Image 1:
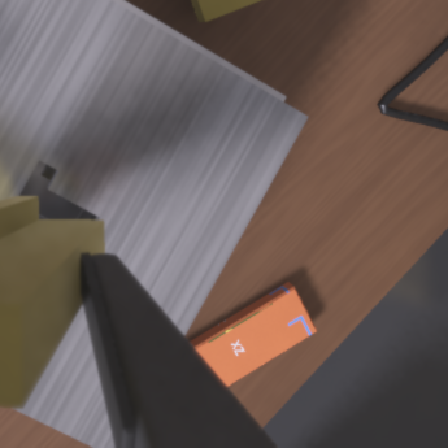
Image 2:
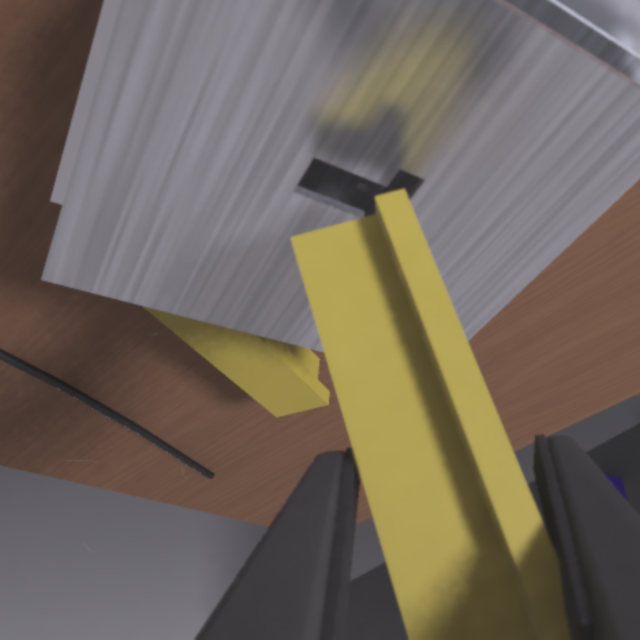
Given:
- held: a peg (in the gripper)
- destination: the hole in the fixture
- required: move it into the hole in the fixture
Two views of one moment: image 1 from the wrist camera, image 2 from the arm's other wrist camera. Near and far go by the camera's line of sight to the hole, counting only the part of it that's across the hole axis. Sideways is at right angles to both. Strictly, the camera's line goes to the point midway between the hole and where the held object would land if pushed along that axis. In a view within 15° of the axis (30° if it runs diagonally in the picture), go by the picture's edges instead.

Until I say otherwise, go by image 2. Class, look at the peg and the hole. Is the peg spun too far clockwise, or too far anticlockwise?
anticlockwise

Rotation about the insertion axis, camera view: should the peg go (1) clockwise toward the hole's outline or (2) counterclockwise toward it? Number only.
1

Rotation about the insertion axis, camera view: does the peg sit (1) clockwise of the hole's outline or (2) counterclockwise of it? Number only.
2

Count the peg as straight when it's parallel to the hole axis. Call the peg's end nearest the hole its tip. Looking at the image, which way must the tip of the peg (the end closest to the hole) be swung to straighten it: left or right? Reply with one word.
right

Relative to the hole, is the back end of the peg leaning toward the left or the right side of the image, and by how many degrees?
Toward the right side, 19 degrees

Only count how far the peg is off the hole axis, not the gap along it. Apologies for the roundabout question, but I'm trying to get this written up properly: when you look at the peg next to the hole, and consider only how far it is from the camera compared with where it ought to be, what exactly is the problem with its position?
It's too close to the camera

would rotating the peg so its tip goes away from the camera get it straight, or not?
yes

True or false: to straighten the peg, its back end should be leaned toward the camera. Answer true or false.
true
